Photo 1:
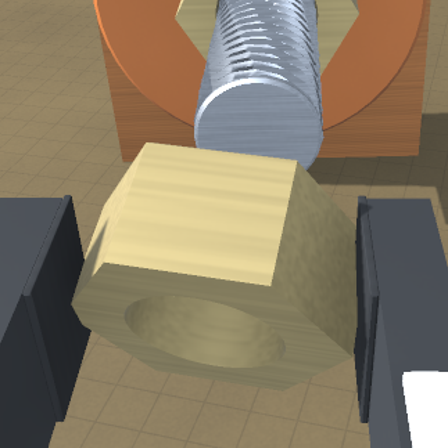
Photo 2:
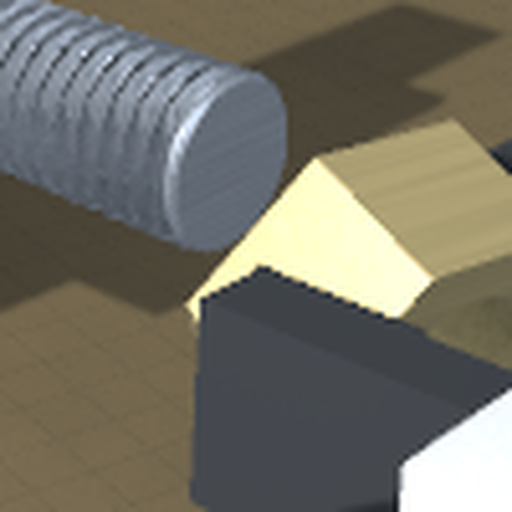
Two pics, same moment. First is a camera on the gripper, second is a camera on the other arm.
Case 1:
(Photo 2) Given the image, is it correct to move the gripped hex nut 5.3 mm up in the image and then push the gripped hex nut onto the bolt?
Not yet. Tilt the gripped hex nut's tail end 23° up in the image, pivoting on its leading end. Then make that move, and push it straight on.
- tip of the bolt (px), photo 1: [258, 137]
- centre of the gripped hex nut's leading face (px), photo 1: [233, 220]
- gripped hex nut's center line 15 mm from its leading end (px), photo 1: [208, 320]
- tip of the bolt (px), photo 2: [233, 165]
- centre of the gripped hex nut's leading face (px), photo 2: [329, 257]
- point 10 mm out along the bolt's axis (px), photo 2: [311, 194]
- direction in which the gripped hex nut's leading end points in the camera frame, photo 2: [-0.58, -0.63, 0.52]
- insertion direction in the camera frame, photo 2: [-0.77, -0.28, 0.58]
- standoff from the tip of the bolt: 14.8 mm
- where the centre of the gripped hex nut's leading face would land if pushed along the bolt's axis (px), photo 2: [213, 212]
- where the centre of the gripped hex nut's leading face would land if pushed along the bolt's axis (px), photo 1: [240, 162]
